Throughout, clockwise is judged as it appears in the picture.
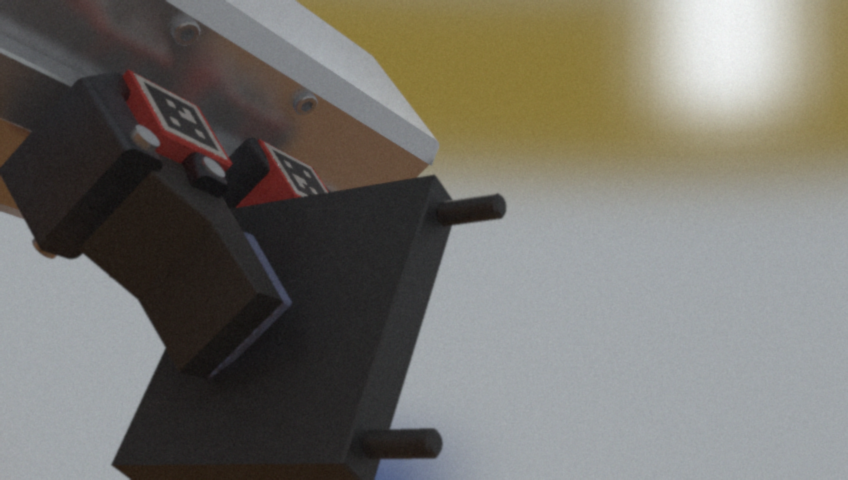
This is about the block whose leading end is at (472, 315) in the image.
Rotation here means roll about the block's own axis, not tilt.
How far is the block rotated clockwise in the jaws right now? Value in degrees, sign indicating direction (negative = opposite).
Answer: +23
